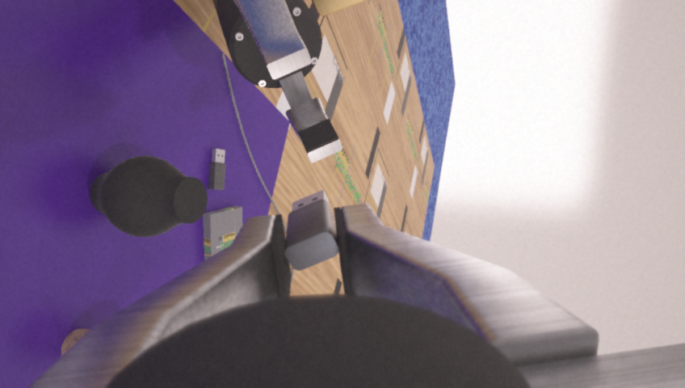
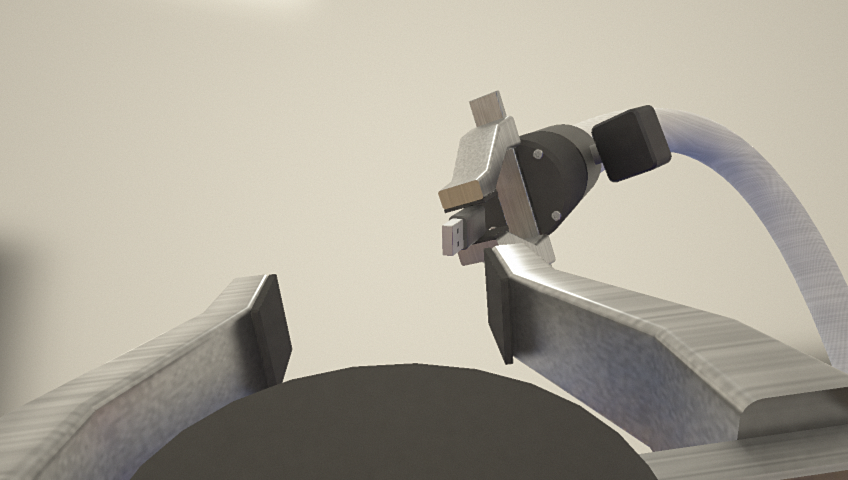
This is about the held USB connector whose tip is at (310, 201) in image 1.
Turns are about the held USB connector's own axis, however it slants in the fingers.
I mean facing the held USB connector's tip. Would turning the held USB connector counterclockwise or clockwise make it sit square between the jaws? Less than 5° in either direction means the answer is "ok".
counterclockwise
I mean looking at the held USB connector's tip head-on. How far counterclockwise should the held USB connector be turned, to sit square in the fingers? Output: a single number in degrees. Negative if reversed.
+17
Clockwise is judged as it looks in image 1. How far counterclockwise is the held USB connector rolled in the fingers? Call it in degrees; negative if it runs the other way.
+17
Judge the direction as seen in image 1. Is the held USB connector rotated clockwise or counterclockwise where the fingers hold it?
counterclockwise
